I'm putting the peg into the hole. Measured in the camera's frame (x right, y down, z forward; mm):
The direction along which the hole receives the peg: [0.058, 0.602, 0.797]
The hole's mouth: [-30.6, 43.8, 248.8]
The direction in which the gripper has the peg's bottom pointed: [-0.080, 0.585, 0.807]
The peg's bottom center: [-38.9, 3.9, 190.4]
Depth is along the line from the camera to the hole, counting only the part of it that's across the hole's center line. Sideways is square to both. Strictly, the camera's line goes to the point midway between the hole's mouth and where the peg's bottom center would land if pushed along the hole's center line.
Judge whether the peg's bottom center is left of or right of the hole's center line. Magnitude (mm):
left, 5.2 mm
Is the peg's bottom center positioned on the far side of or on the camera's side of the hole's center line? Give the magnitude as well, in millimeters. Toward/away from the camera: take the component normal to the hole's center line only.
camera's side, 1.5 mm
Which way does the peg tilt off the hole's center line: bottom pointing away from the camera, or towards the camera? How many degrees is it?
away, 4 deg
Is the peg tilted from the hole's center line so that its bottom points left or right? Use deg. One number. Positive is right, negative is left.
-7
